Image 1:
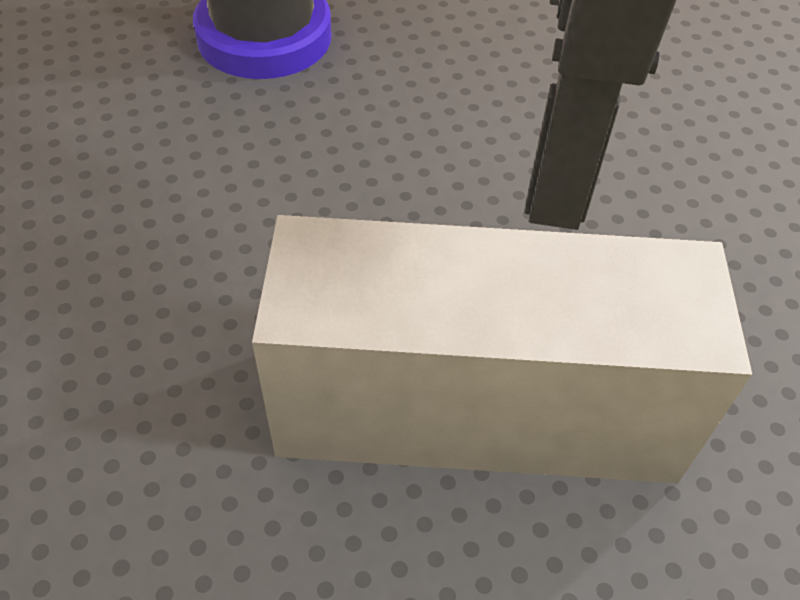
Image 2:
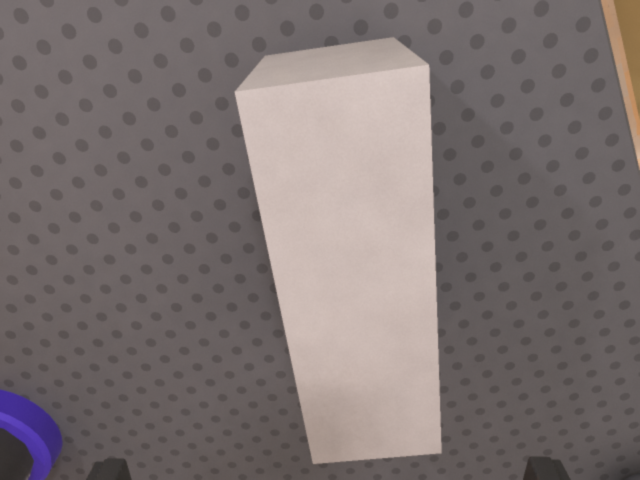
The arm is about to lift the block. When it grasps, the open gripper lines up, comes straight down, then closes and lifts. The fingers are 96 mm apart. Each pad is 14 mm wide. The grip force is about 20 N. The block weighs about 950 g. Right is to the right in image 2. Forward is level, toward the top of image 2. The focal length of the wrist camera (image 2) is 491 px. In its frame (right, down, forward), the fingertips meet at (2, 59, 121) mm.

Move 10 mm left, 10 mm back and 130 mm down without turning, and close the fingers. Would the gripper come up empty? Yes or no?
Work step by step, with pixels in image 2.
Open fingertips: (207, 256) and (402, 254)
Their height above the table: 47 mm
Way in: a finger hits the block at (431, 292).
Answer: Yes
